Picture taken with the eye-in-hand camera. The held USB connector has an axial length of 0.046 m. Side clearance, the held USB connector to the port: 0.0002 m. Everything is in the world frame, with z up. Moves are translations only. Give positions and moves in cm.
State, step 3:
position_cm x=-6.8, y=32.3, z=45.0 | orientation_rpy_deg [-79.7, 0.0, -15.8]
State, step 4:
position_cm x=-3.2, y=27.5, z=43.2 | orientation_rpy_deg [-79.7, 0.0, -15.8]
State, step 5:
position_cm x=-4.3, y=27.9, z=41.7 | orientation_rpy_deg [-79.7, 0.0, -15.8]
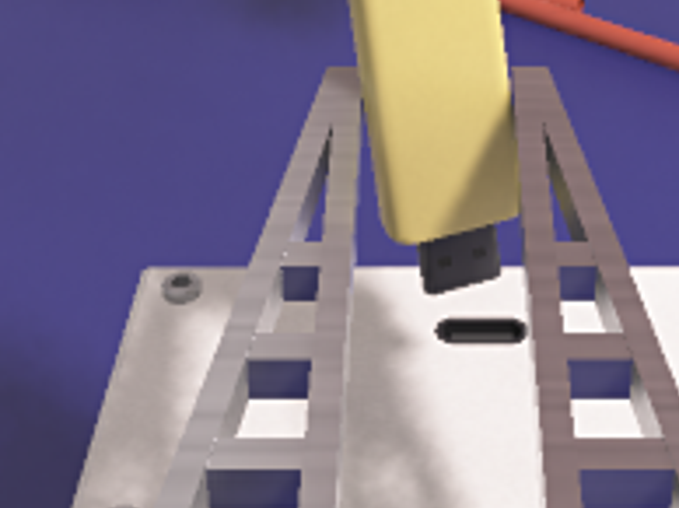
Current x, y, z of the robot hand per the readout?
x=-4.3, y=27.9, z=41.7
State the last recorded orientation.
[-79.7, 0.0, -15.8]
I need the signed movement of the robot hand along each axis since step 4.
x=-1.1, y=0.4, z=-1.5
